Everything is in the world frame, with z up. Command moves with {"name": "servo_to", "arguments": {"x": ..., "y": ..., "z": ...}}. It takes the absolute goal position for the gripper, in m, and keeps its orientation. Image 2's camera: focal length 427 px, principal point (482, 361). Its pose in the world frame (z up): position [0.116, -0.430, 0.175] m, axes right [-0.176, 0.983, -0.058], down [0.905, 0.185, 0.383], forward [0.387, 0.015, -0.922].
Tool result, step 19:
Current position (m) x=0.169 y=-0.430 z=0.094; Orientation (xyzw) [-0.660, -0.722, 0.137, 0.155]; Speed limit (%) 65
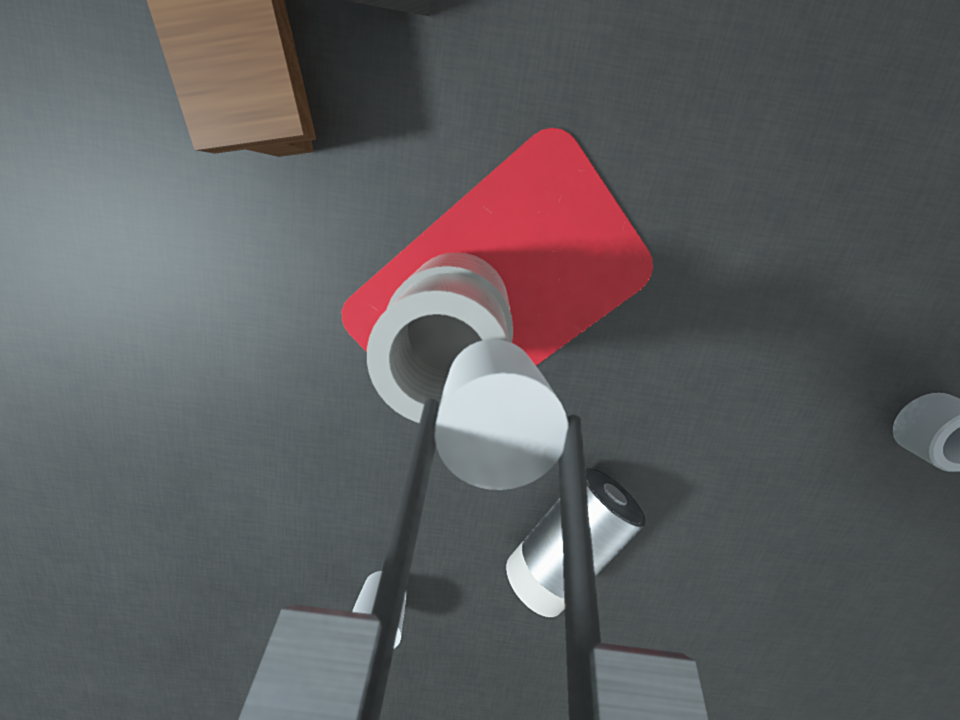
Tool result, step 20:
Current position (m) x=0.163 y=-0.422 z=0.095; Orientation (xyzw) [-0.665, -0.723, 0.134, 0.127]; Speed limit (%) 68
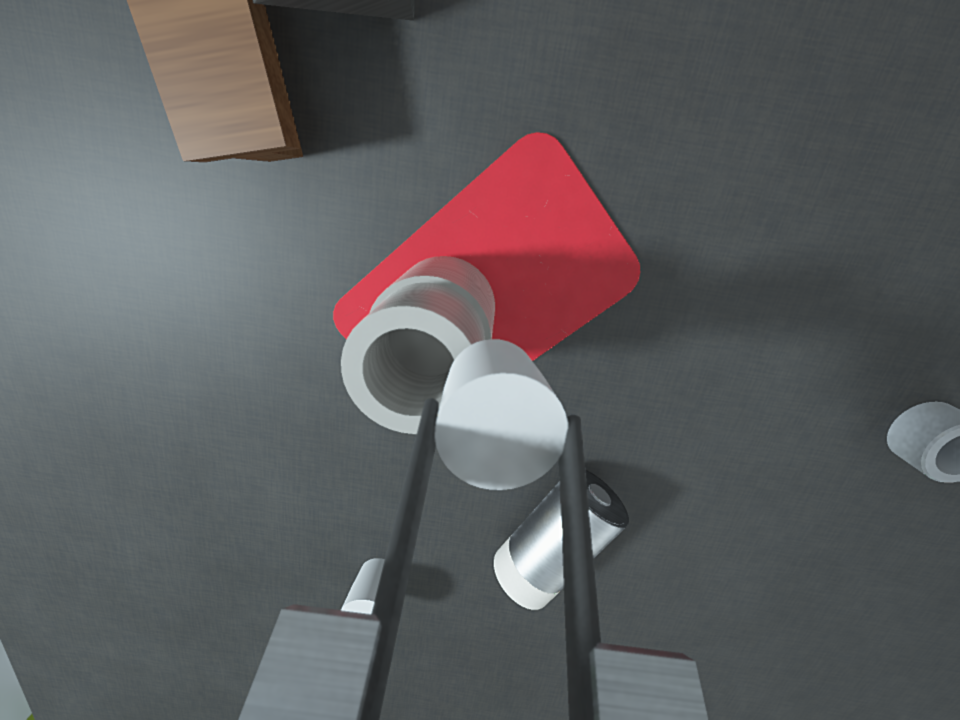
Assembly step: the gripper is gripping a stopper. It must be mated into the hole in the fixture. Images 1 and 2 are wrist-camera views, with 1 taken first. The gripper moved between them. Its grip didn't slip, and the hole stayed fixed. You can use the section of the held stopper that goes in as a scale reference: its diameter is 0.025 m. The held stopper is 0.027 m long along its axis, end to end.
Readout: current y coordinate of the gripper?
-0.422 m

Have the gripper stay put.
{"name": "servo_to", "arguments": {"x": 0.163, "y": -0.422, "z": 0.095}}

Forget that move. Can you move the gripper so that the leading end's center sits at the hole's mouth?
{"name": "servo_to", "arguments": {"x": 0.167, "y": -0.444, "z": 0.093}}

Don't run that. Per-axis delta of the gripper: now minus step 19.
x=-0.006 y=0.008 z=0.001

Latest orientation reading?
[-0.665, -0.723, 0.134, 0.127]
